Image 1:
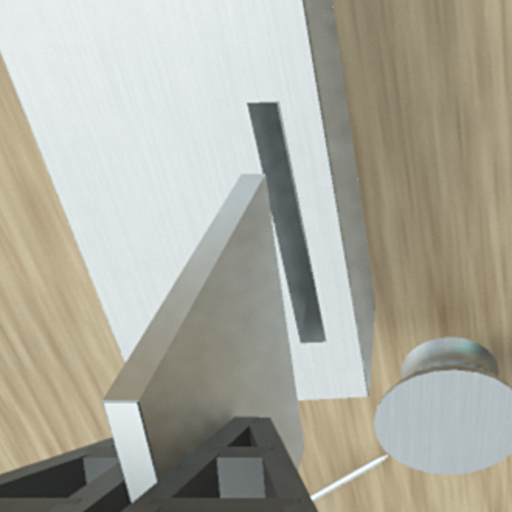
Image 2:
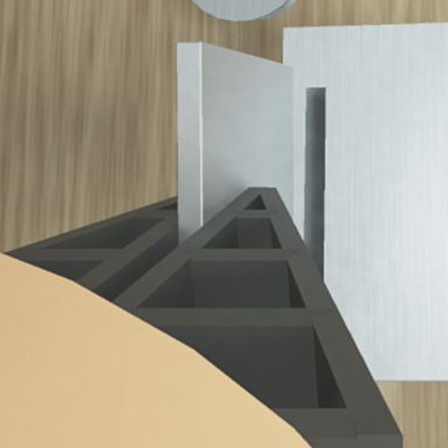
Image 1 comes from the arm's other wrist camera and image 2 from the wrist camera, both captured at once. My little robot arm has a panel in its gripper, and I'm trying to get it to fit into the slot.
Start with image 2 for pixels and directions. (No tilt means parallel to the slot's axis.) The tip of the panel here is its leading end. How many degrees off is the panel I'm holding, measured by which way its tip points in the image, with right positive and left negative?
-3°
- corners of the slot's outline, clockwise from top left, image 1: (246, 102), (279, 101), (326, 342), (300, 343)
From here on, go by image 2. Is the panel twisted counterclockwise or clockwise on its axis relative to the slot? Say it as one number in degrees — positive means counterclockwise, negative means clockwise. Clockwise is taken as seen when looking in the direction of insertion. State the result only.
-1
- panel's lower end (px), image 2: (285, 184)
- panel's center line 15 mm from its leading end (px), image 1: (254, 377)
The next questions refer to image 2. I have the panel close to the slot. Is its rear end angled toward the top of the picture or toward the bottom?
Bottom
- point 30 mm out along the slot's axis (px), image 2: (277, 180)
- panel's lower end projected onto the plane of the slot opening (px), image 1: (292, 233)
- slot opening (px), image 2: (314, 190)
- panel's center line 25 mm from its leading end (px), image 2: (252, 198)
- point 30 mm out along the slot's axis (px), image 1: (269, 352)
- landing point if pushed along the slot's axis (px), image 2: (313, 191)
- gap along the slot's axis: 2.34 cm
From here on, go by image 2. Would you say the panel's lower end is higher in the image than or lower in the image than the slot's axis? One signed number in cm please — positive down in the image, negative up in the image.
0.02
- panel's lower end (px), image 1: (276, 322)
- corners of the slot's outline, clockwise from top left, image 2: (306, 87), (326, 87), (323, 298), (302, 298)
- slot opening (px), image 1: (290, 235)
